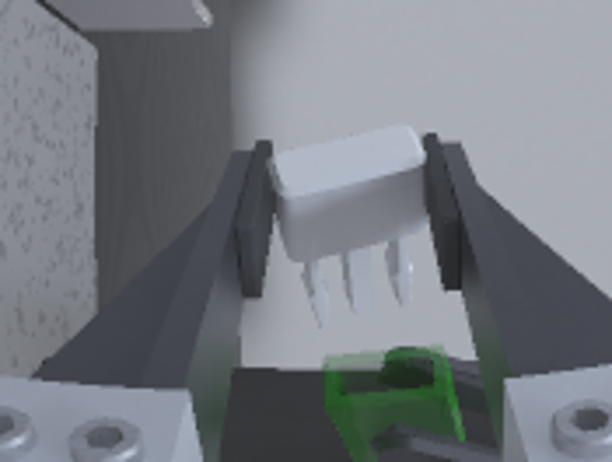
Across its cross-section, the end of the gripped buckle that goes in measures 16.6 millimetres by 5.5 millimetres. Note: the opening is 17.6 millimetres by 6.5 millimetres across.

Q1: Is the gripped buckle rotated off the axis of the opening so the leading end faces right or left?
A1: left
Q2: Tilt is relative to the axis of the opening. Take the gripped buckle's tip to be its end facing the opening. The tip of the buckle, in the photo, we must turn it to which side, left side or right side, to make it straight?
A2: right
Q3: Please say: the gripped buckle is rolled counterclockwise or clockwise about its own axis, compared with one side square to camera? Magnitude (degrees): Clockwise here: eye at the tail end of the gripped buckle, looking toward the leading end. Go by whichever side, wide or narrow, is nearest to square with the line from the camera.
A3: counterclockwise, 13°
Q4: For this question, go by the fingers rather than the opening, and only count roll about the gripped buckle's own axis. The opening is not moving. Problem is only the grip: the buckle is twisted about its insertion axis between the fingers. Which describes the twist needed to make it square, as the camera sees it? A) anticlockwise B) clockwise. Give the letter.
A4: B
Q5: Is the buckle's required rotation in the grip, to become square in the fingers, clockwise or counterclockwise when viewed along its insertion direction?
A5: Clockwise
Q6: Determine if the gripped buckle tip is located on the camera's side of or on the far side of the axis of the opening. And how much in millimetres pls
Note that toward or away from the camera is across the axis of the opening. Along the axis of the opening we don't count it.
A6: far side, 2 mm
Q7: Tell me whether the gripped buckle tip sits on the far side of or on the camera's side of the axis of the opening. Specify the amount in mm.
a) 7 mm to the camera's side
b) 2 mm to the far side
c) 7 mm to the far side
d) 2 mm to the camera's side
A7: b
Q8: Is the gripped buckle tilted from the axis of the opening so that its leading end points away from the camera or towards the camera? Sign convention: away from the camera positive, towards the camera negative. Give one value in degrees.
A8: -1
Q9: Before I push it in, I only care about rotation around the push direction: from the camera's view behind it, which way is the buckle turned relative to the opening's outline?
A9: Counterclockwise
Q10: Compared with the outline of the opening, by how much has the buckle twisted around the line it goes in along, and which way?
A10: Anticlockwise, 16°.
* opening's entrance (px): (384, 375)
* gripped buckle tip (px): (360, 303)
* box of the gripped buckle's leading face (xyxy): [310, 279, 410, 328]
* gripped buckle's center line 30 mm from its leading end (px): (348, 187)
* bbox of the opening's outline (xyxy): [334, 355, 435, 395]
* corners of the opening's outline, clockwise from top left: (334, 364), (432, 355), (435, 386), (335, 395)
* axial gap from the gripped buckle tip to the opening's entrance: 23 mm
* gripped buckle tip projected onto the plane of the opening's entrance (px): (381, 365)
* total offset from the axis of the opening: 2 mm
